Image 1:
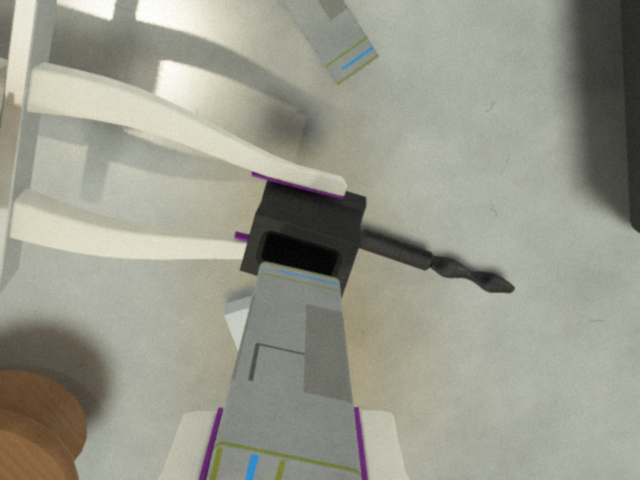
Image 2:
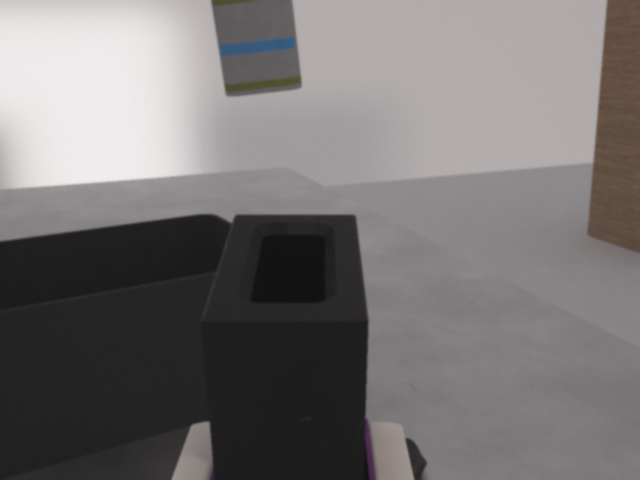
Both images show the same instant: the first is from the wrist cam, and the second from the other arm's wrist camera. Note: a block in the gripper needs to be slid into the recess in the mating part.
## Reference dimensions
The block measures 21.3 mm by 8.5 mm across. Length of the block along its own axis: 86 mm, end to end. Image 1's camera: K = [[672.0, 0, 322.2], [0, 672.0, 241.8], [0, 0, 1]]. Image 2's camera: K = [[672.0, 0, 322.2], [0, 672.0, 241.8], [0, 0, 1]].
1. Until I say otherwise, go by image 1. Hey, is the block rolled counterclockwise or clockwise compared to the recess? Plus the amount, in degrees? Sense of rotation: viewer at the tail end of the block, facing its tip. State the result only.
3 deg counterclockwise
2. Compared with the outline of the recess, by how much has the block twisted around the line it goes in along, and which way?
Anticlockwise, 3°.
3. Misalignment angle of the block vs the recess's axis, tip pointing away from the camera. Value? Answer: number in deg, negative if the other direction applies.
6
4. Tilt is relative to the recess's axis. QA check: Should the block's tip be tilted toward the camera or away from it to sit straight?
The tip should be tilted 6° toward the camera.
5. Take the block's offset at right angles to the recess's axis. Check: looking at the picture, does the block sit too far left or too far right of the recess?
Too far right
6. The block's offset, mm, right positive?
1.3 mm
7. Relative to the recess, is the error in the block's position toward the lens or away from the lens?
Toward the lens
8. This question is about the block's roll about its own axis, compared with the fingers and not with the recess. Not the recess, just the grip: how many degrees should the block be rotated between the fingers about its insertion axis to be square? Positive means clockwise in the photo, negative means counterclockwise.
-14°
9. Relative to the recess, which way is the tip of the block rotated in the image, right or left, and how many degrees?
Left, 3 degrees
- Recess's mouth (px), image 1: (298, 258)
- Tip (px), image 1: (297, 284)
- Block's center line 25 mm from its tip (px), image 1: (294, 321)
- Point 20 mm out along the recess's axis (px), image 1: (291, 286)
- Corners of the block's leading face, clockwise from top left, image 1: (261, 260), (340, 278), (332, 308), (254, 290)
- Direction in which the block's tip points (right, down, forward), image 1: [-0.01, -0.27, 0.96]
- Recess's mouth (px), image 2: (290, 257)
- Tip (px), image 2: (266, 79)
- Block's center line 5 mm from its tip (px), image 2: (260, 37)
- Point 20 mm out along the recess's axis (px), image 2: (287, 111)
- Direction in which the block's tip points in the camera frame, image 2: [0.10, 0.92, 0.37]
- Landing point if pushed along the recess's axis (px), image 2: (272, 253)
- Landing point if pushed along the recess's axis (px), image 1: (305, 251)
